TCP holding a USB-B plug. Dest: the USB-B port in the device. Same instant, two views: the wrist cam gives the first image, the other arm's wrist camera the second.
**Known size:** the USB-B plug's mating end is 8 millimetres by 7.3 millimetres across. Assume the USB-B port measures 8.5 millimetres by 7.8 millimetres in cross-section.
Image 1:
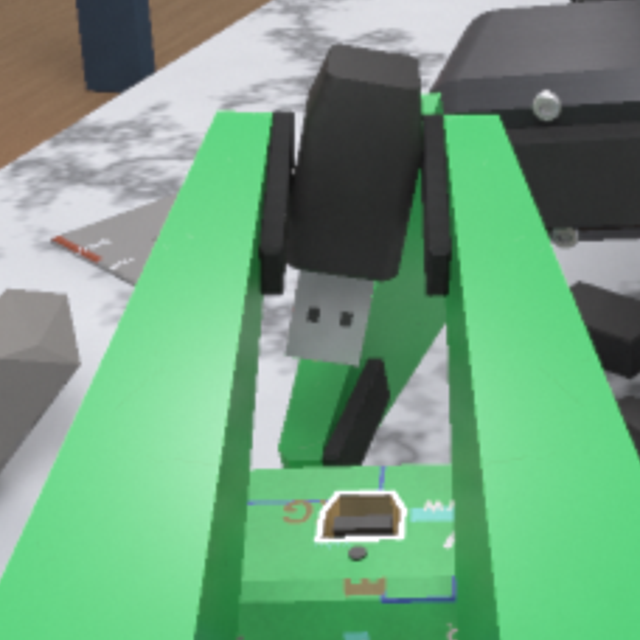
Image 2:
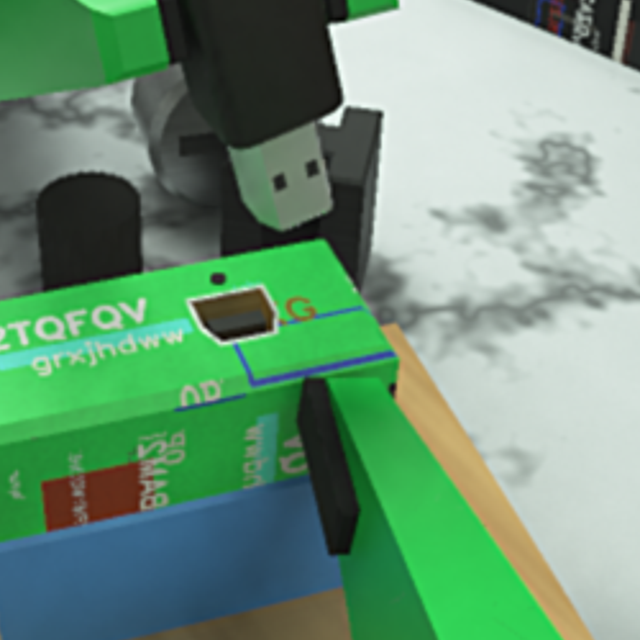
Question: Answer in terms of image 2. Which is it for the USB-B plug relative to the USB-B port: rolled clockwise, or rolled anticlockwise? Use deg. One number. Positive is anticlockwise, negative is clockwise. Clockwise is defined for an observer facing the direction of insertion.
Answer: 3
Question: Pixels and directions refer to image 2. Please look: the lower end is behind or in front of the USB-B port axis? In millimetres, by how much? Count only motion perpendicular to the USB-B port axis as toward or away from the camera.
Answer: 4 mm in front
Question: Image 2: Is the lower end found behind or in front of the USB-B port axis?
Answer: In front
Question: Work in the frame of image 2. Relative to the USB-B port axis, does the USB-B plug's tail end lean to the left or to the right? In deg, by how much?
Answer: 13° left
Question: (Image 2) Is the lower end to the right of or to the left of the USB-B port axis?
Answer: Right
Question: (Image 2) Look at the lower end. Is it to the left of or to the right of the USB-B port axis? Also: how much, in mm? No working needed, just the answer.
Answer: 6 mm right
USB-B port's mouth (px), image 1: [362, 515]
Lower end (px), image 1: [323, 343]
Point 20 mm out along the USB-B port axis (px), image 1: [352, 351]
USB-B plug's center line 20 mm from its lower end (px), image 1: [352, 182]
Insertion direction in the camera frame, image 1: [0.03, 0.96, 0.26]
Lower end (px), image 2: [292, 204]
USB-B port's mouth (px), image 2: [236, 315]
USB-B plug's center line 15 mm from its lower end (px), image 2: [261, 79]
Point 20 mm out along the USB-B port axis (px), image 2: [239, 165]
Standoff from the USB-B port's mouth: 18 mm
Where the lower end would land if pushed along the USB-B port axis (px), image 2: [285, 340]
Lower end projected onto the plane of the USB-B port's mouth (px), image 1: [332, 486]
